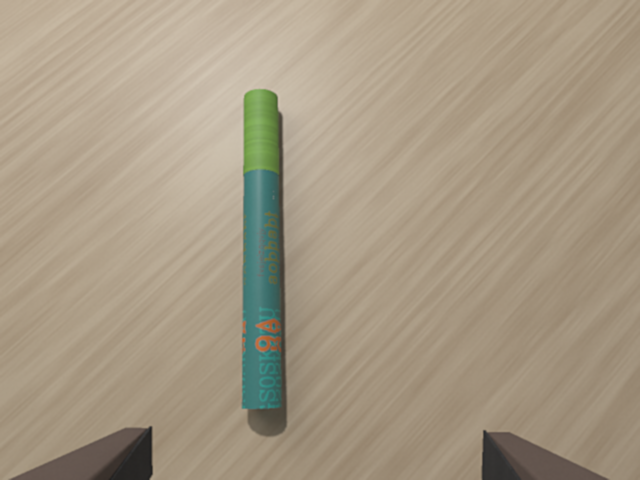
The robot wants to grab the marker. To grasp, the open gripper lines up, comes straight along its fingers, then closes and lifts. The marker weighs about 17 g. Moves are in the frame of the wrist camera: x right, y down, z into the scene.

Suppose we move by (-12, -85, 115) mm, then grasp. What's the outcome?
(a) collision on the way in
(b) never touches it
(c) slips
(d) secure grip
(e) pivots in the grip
d

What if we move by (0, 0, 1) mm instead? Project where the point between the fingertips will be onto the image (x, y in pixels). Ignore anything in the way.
(317, 451)

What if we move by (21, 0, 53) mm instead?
(379, 389)

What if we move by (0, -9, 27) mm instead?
(317, 384)

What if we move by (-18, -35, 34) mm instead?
(259, 291)

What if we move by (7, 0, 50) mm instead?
(338, 392)
